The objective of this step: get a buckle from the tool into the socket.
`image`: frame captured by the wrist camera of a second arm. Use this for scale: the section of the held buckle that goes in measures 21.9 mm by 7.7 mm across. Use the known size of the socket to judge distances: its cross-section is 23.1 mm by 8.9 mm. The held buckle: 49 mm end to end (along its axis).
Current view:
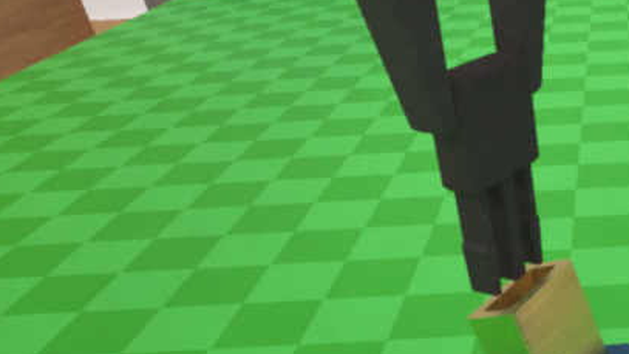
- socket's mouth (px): (520,287)
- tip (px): (508,275)
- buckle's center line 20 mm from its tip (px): (496,198)
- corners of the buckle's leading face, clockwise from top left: (471,290), (518,256), (543,261), (497,296)
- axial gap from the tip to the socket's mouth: 3.5 mm
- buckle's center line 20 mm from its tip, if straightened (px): (475,199)
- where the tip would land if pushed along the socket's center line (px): (514,288)

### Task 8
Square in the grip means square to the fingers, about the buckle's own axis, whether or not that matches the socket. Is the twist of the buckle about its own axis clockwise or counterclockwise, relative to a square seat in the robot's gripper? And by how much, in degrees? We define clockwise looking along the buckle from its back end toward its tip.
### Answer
0.0°

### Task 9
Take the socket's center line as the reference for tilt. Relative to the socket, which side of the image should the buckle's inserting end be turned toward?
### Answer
Right

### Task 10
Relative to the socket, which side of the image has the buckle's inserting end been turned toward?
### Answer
Left

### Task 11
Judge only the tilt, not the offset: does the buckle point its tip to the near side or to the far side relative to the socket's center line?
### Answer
far side

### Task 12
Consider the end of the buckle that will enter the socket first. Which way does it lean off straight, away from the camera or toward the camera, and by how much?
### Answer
Away from the camera, 10.2°

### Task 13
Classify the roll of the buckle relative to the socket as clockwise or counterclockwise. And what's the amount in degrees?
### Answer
3.5° clockwise
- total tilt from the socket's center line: 16.9°
